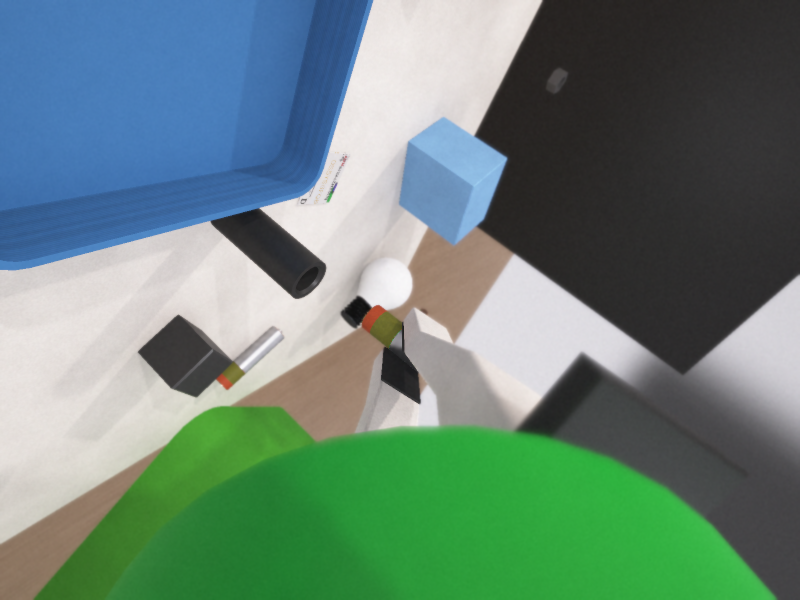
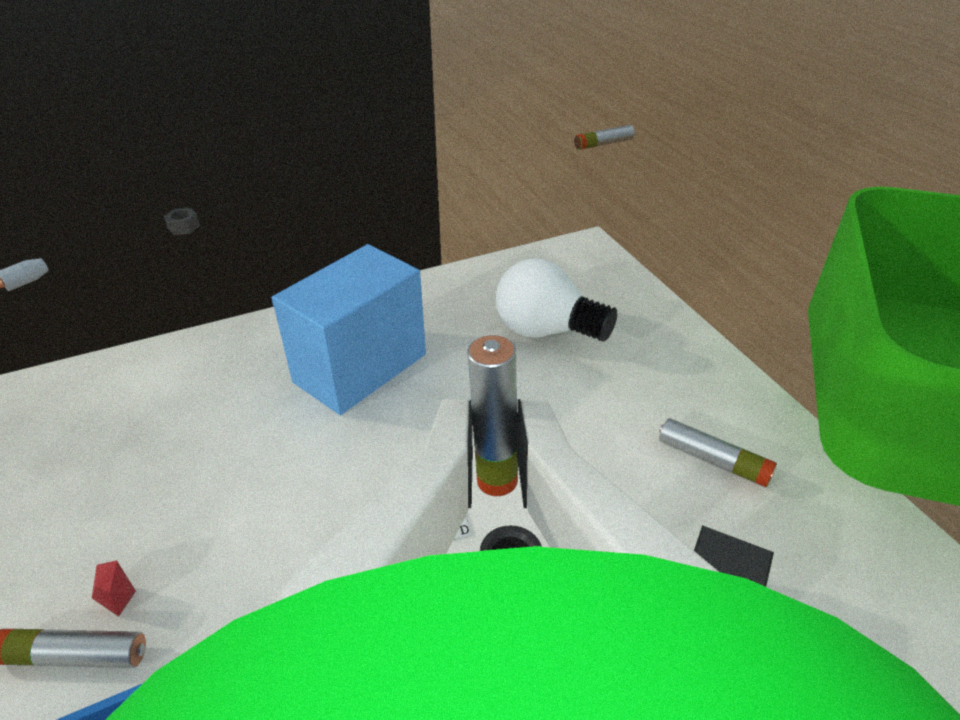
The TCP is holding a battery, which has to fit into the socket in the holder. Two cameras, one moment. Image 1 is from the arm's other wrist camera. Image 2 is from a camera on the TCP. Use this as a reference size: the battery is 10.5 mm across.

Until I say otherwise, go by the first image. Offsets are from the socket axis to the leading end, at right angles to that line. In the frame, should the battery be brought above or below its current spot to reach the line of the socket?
Below

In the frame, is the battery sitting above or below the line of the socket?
Above

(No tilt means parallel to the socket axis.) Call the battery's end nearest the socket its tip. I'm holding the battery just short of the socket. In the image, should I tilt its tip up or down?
Up

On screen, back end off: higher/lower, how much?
Higher, 2°

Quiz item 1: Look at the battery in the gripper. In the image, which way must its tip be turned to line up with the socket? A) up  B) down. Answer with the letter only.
A

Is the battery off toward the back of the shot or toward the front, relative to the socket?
Toward the back

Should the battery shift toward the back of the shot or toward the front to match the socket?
Toward the front

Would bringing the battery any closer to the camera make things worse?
No
